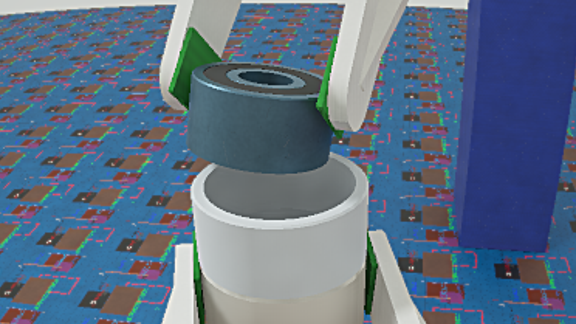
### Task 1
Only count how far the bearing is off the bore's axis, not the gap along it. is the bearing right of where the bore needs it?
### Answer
no
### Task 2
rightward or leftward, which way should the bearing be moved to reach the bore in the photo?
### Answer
rightward
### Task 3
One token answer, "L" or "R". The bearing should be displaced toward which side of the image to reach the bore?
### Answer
R
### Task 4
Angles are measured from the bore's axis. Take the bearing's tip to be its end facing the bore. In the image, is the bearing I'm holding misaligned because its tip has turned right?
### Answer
No
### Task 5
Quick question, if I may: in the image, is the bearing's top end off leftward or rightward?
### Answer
It is off 10° rightward.
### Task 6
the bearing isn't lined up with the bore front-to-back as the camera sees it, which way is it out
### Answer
back, away from the camera
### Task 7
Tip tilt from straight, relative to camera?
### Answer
5° toward the camera.
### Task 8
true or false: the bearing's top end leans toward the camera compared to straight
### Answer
false
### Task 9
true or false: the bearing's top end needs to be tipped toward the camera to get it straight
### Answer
true
